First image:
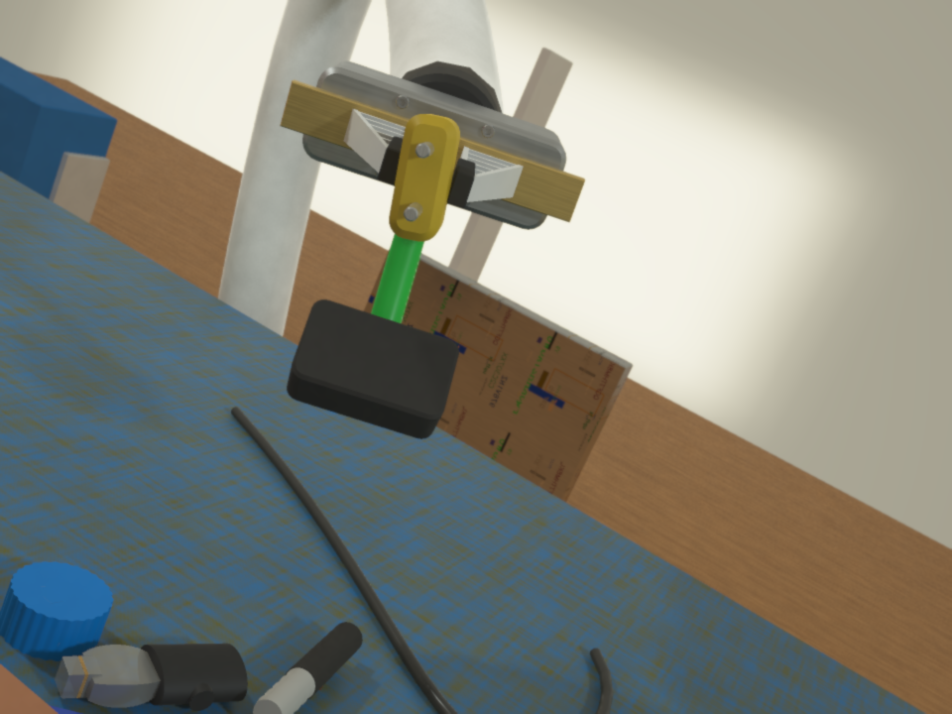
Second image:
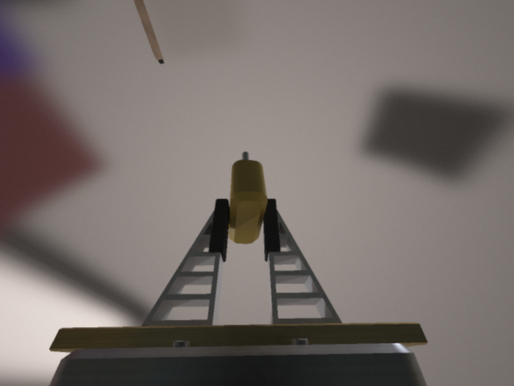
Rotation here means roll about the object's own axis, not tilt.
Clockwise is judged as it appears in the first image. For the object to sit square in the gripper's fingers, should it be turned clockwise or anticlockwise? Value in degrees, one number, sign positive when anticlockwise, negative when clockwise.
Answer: -6.9
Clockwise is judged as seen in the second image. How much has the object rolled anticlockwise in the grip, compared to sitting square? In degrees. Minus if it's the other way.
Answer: -6.9
